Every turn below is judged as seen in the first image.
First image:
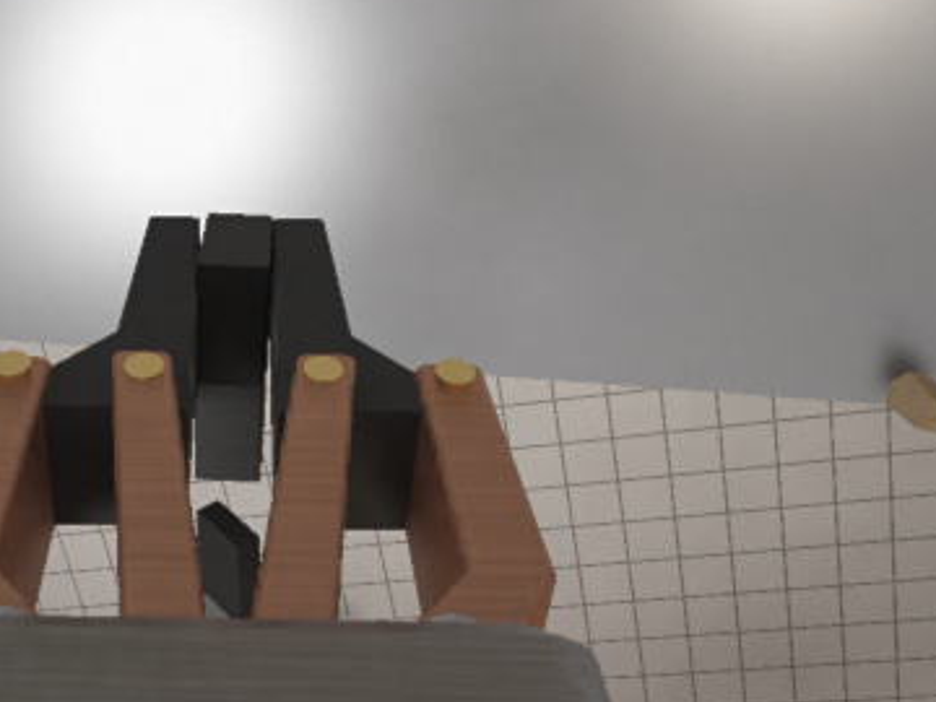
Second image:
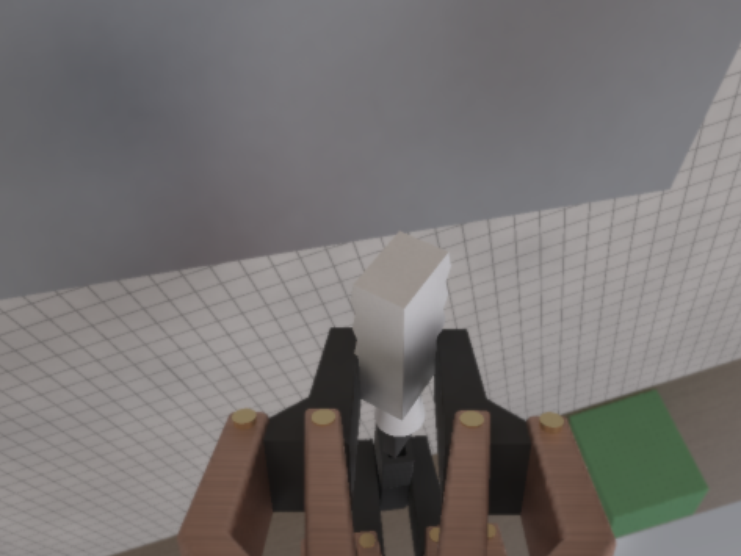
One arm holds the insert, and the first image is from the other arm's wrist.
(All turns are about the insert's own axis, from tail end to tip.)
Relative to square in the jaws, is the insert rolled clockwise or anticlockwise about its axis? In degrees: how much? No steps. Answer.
anticlockwise, 31 degrees
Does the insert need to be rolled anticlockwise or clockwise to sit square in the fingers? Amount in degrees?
clockwise, 31 degrees
